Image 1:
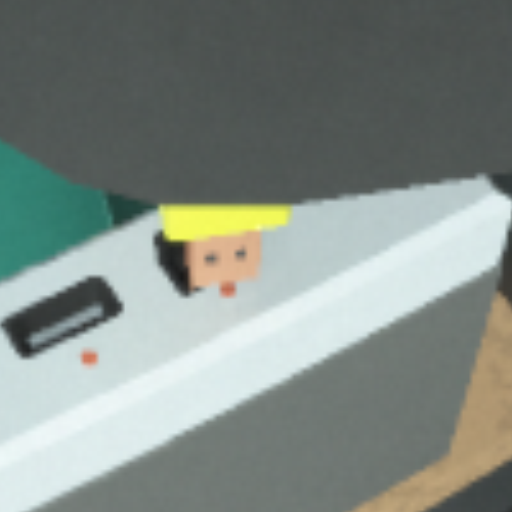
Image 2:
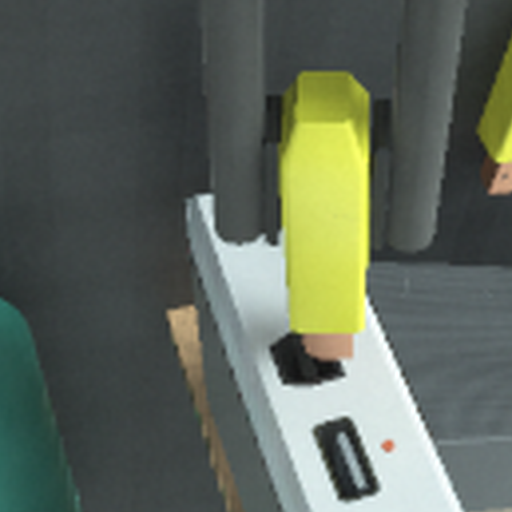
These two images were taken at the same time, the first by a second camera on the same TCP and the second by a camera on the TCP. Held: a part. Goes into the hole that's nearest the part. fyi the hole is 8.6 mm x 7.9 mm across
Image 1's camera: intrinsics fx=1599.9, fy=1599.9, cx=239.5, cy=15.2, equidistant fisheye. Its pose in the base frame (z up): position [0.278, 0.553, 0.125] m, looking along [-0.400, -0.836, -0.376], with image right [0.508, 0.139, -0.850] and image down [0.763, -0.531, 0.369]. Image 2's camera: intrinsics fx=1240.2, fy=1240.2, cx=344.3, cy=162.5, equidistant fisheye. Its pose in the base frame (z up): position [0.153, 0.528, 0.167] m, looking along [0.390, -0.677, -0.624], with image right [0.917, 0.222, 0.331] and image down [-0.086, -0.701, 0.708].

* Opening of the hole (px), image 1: (199, 250)
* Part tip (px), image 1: (220, 259)
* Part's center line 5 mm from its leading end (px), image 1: (220, 234)
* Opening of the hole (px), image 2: (305, 357)
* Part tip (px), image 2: (329, 338)
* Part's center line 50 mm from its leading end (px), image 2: (324, 117)
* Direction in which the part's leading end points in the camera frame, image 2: [0.00, 0.66, 0.75]
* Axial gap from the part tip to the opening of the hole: 2.8 mm
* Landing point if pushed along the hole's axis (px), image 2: (328, 348)
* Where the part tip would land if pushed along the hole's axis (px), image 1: (219, 272)
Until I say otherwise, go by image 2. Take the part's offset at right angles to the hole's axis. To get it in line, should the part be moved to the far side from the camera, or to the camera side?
To the camera side, 1.8 mm.
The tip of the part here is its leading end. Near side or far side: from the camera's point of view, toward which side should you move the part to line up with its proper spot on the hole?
Near side
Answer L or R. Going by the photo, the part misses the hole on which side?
R
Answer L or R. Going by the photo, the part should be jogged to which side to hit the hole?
L
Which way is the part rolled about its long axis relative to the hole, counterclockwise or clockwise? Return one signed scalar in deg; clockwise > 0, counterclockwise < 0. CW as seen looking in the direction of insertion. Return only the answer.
20
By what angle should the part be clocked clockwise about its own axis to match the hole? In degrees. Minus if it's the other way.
-20
